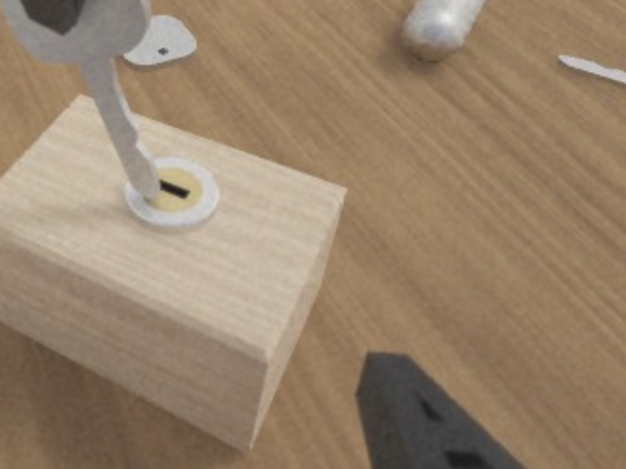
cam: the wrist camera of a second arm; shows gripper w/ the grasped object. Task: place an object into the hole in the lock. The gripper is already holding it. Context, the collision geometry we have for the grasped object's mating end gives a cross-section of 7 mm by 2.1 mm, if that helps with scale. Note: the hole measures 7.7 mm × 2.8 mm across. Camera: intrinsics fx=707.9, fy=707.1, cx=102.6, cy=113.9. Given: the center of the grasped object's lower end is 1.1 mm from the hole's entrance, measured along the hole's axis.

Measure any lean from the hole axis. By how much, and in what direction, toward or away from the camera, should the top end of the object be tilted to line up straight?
9° toward the camera
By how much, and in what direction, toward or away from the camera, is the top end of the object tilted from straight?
9° away from the camera
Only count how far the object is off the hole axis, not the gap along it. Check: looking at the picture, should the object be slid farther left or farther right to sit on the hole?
Farther right
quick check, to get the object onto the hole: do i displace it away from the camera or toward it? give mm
away from the camera, 2.8 mm
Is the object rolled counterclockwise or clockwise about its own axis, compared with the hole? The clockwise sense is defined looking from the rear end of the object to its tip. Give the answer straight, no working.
Counterclockwise
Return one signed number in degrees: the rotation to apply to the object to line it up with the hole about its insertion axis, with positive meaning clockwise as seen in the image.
11
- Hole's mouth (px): [171, 189]
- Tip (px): [154, 194]
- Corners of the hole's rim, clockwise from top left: [158, 178], [191, 191], [185, 200], [152, 187]
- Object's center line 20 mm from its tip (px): [120, 117]
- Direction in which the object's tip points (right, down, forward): [0.36, 0.80, 0.48]
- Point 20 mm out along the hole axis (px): [174, 117]
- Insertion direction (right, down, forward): [0.04, 0.75, 0.66]
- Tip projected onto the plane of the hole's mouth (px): [154, 198]
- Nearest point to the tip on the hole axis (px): [171, 185]
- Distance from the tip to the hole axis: 4.5 mm
